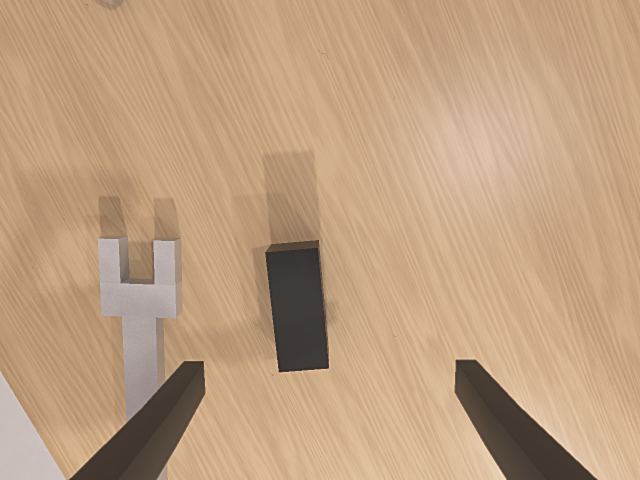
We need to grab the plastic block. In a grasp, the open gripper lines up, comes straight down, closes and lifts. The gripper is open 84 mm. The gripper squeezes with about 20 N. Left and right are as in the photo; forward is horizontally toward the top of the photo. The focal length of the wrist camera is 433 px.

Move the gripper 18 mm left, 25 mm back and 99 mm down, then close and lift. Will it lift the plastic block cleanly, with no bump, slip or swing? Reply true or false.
true

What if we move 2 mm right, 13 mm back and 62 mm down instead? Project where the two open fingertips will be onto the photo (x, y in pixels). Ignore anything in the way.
[245, 342] and [420, 341]

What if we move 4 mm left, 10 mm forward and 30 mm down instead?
[214, 318] and [423, 317]

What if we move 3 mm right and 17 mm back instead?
[215, 422] and [461, 421]

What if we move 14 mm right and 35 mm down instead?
[260, 337] and [463, 336]

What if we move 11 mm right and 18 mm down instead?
[246, 354] and [469, 353]

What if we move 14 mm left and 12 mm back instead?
[166, 410] and [412, 409]
